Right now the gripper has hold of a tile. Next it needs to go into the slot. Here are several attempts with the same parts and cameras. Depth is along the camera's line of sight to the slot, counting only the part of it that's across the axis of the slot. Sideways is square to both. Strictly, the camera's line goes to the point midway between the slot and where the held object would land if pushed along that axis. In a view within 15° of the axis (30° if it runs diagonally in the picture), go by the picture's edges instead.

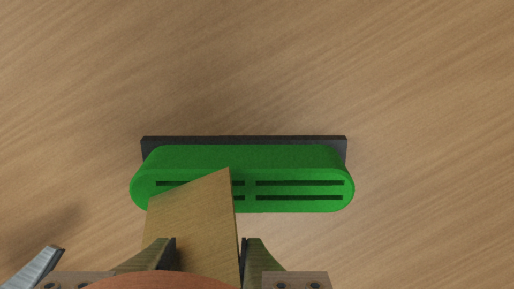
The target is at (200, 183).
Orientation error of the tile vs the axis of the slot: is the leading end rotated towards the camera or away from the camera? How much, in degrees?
12° towards

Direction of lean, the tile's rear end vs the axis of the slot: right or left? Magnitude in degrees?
12° right

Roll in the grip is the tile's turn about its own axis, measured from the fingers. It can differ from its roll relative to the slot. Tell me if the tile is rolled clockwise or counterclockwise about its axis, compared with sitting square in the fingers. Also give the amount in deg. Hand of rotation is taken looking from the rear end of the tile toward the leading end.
22° counterclockwise

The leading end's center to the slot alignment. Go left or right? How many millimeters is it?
4.5 mm right

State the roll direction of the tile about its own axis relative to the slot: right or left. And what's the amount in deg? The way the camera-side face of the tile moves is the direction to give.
23° left

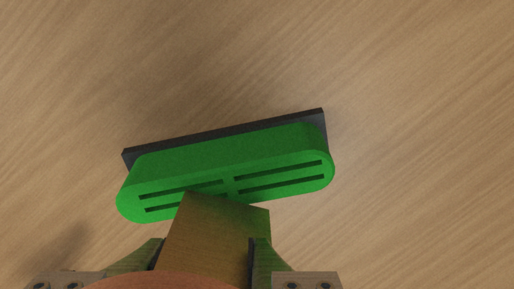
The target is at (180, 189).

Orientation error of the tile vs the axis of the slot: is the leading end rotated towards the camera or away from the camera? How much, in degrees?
8° away

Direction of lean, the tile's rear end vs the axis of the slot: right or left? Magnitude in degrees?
3° left

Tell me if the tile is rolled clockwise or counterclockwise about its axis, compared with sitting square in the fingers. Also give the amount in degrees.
16° clockwise

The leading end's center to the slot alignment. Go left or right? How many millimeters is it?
21.9 mm left

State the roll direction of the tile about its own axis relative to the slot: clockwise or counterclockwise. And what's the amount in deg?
28° clockwise

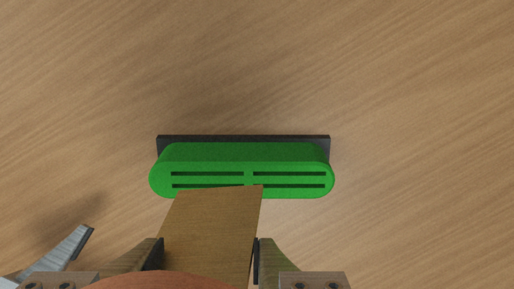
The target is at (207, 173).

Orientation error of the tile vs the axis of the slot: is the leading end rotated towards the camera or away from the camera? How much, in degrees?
11° towards

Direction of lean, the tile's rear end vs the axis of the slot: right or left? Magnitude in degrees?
4° left

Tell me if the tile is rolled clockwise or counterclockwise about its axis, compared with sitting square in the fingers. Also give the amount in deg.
10° counterclockwise

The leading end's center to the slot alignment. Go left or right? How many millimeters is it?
8.2 mm left

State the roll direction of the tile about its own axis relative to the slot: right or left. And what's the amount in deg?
9° left

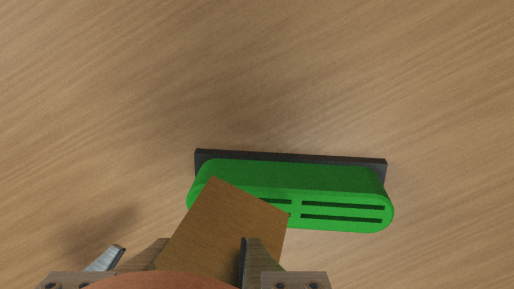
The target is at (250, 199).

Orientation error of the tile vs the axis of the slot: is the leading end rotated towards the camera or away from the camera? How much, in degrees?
4° towards

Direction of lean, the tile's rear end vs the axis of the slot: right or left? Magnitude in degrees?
7° left

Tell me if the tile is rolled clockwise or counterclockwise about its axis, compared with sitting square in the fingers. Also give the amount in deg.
24° clockwise

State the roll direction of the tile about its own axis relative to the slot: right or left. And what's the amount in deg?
23° right

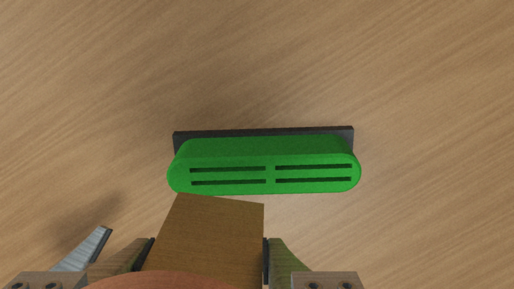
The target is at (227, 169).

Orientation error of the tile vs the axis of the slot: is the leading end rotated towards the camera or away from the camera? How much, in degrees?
0°

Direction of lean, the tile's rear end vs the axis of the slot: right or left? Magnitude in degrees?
1° left

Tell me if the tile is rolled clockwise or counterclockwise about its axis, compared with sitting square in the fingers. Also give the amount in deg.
8° clockwise

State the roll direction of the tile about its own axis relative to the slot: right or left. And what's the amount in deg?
11° right

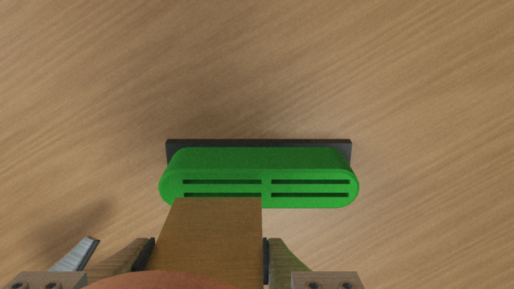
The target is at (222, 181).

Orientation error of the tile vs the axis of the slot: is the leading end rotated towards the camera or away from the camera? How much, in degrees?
0°

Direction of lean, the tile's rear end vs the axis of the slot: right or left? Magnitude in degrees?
0°

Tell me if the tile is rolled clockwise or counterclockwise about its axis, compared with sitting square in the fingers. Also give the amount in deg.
0°

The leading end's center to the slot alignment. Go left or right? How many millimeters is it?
0.0 mm

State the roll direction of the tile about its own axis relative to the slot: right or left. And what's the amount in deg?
0°

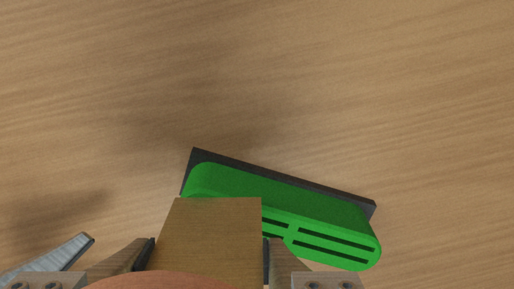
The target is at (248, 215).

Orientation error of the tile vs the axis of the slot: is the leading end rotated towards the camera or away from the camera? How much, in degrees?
0°

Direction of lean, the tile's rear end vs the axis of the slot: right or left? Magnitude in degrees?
0°

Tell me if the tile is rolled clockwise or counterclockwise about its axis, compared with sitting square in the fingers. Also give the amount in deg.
0°

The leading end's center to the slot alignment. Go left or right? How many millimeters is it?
14.9 mm right

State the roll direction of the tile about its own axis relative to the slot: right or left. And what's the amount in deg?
18° left

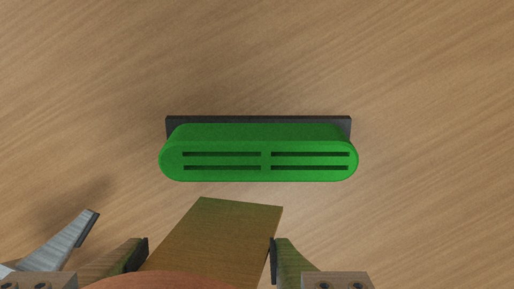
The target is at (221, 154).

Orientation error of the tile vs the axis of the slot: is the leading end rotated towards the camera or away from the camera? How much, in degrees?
0°

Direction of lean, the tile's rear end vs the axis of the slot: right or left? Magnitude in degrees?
14° left

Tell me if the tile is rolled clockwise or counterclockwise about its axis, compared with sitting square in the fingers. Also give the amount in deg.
0°

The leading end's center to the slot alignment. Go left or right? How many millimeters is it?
12.7 mm left

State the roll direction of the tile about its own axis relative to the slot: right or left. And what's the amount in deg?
0°
